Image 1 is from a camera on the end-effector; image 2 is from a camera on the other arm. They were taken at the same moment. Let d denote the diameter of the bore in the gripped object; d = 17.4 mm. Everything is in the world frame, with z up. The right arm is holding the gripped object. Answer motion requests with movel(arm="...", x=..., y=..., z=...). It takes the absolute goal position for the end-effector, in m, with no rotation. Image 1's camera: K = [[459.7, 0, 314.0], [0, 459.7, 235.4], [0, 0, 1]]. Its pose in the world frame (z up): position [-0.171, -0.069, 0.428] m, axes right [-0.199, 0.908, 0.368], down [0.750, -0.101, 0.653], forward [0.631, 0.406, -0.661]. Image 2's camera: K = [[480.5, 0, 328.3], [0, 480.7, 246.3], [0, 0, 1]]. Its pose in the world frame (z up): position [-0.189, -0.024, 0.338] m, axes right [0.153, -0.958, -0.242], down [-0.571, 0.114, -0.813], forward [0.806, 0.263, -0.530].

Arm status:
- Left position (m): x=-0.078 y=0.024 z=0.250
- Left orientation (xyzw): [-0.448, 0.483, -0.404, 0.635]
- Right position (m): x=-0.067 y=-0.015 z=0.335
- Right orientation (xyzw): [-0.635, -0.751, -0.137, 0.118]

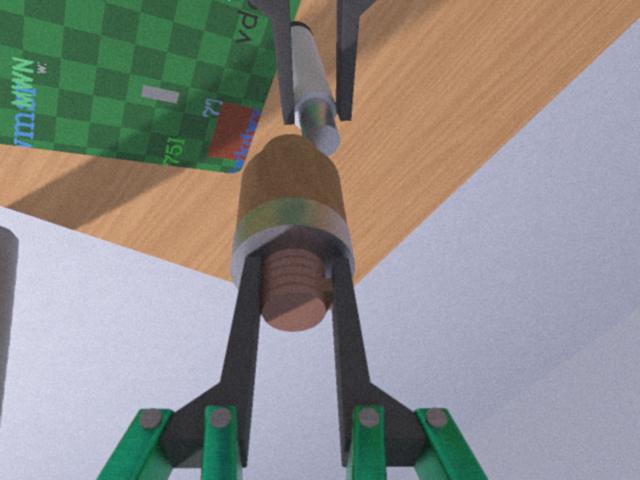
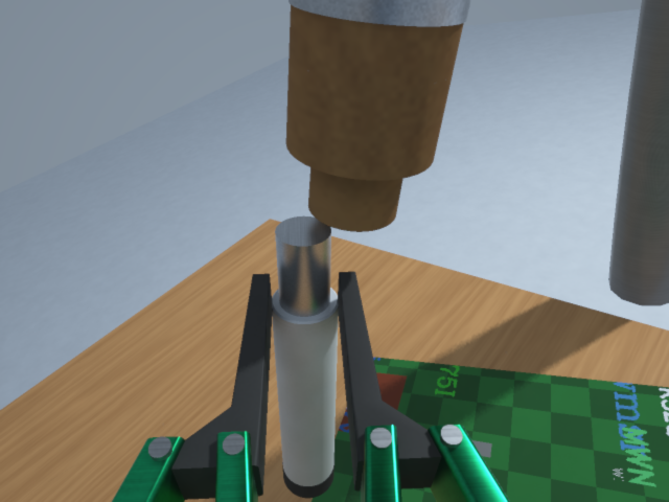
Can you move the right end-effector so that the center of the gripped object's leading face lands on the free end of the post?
movel(arm="right", x=-0.076, y=-0.002, z=0.335)
